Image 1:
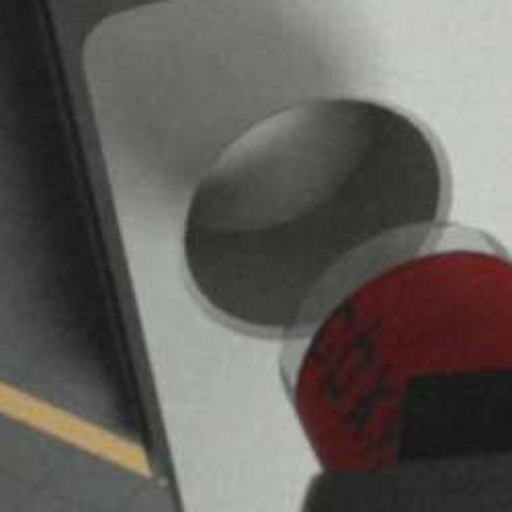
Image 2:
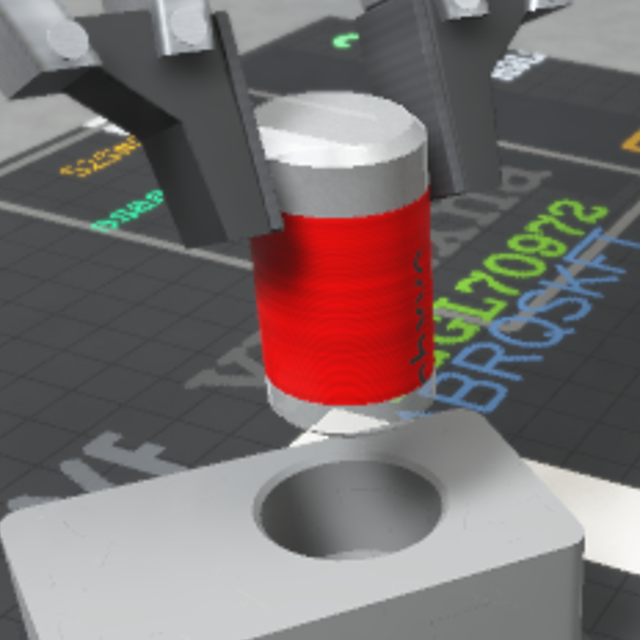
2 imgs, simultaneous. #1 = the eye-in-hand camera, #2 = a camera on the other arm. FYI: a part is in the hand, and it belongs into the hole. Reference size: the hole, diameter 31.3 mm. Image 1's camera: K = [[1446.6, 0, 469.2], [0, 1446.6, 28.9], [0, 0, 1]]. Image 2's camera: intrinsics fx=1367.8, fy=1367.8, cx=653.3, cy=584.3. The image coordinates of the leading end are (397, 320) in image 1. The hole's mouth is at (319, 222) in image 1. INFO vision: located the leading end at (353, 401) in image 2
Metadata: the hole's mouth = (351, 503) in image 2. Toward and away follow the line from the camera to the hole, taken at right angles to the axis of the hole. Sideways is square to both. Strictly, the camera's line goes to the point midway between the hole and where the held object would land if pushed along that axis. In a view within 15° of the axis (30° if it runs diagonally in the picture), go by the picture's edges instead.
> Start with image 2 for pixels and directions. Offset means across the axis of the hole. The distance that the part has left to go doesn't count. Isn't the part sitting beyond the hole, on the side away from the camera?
No

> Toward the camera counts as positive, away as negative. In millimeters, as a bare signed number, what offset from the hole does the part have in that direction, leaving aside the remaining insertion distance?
0.9

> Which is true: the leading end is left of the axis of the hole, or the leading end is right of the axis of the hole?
right

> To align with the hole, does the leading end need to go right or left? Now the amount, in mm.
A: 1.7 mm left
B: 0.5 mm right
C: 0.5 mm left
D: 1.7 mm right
A
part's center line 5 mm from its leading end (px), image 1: (415, 350)
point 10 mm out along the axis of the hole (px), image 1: (350, 273)
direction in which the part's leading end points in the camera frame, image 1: [-0.41, -0.45, 0.79]
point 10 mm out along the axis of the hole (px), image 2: (347, 454)
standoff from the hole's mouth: 20.8 mm
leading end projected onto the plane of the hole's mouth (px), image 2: (361, 505)
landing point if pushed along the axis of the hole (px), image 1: (329, 210)
